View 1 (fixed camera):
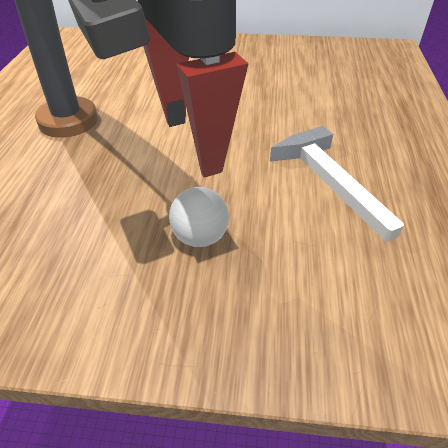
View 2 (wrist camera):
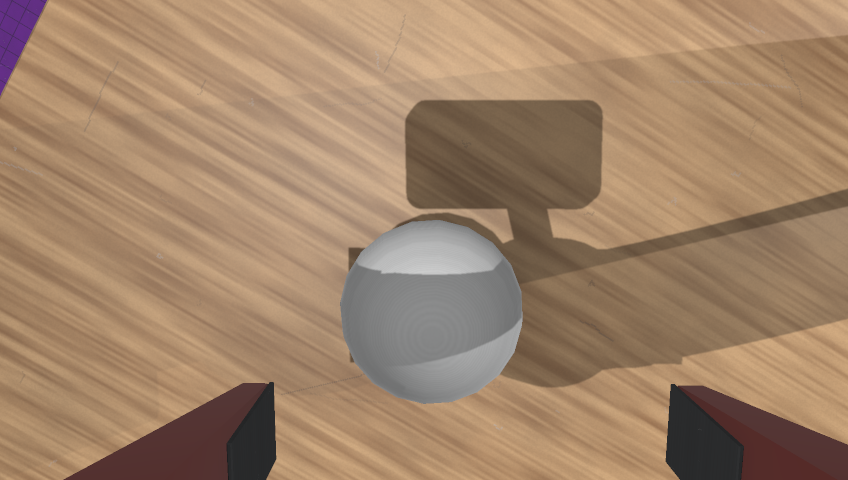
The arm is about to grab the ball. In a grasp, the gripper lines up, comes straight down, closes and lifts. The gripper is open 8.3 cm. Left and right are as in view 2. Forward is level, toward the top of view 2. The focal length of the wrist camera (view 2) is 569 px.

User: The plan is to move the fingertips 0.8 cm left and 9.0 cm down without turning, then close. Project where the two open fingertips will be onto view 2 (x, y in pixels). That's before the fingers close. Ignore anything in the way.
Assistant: [317, 311] and [543, 312]

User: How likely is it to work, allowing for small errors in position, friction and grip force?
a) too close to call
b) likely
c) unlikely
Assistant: b
